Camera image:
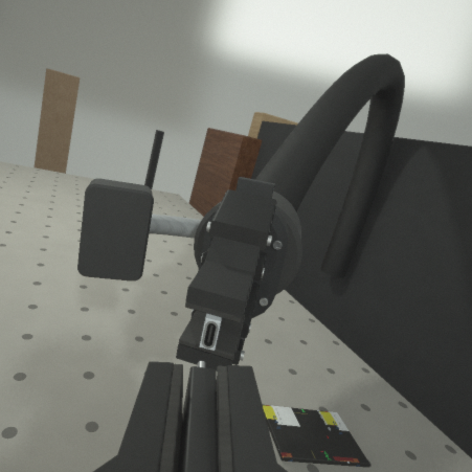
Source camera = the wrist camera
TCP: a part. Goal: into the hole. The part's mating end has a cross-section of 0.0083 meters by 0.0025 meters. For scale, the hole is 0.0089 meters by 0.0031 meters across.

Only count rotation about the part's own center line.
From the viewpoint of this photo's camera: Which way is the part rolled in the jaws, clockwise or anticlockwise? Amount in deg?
clockwise, 7°
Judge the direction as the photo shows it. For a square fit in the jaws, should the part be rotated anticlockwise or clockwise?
anticlockwise
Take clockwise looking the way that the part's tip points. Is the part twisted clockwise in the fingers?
yes
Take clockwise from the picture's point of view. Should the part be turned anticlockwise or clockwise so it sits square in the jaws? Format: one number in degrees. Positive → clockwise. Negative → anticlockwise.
-7
